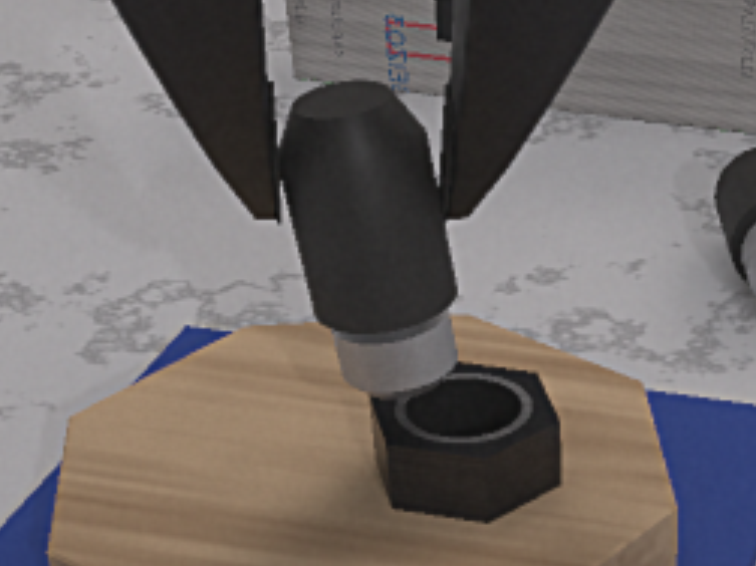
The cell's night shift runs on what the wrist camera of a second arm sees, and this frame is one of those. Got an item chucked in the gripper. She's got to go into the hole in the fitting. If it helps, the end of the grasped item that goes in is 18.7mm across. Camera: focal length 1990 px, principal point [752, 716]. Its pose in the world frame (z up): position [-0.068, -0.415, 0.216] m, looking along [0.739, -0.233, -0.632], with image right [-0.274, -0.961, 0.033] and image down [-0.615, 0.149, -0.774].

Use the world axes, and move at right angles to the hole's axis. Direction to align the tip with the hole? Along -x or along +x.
-x

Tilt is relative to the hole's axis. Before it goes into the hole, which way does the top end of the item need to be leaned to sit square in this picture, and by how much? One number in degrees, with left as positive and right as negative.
-7°

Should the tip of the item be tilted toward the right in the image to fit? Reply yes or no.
no

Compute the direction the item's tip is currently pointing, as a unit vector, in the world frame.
[-0.05, -0.11, -0.99]

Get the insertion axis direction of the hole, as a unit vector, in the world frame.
[0.00, 0.00, -1.00]

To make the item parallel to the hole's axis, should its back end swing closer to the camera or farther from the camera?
closer

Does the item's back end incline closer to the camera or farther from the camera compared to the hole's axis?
farther

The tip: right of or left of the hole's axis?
left

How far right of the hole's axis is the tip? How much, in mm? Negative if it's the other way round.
-9

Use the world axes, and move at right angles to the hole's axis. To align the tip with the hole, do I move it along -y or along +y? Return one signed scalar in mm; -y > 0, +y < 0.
9
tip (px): [403, 379]
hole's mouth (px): [463, 407]
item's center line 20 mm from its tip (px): [378, 264]
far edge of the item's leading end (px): [402, 360]
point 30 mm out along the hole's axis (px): [452, 236]
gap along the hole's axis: 5 mm
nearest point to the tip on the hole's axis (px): [462, 382]
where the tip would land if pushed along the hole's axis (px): [405, 404]
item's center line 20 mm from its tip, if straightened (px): [393, 265]
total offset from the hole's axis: 9 mm
